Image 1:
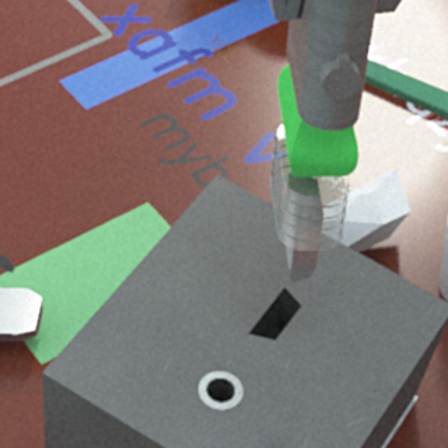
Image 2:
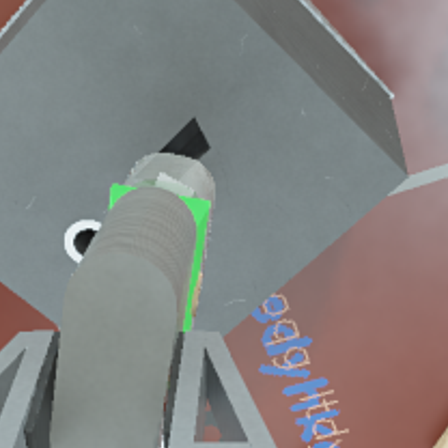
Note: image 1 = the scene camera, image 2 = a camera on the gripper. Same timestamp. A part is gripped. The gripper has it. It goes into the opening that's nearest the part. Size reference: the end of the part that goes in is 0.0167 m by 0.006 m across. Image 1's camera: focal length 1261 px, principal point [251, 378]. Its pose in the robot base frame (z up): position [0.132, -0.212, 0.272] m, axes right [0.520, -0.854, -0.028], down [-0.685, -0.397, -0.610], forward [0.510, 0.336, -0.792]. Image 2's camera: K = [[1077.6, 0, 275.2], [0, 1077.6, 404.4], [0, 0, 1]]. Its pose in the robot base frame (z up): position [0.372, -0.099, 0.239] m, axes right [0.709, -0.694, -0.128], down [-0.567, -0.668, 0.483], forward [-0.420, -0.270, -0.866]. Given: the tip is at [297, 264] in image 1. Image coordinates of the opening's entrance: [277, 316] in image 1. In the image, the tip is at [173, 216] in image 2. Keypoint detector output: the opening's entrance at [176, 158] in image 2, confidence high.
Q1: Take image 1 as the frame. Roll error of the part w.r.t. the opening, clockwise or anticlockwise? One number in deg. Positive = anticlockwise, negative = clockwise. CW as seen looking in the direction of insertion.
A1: +35
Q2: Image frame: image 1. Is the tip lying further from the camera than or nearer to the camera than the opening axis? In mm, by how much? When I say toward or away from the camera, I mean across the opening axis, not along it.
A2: Nearer, 1 mm
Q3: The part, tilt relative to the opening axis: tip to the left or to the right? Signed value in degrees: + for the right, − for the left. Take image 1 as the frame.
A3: +5
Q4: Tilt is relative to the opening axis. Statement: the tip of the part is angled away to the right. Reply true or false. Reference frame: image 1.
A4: true
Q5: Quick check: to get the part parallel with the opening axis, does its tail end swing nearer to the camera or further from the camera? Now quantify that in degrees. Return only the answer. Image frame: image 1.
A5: Nearer, 11°
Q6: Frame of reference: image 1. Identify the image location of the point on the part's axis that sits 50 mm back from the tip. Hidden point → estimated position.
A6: [323, 71]
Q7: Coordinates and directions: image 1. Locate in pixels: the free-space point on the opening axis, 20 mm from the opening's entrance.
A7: [289, 265]
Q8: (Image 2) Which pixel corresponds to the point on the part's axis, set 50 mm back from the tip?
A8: [139, 314]
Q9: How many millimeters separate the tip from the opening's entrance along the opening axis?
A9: 22 mm
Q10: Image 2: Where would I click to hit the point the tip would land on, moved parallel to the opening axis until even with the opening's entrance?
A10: [182, 165]
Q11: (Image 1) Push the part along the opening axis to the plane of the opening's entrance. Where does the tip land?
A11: [283, 320]
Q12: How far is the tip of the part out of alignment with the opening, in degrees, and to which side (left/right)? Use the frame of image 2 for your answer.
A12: 3 degrees, right
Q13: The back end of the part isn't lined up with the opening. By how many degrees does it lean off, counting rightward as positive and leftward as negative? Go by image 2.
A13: -3°
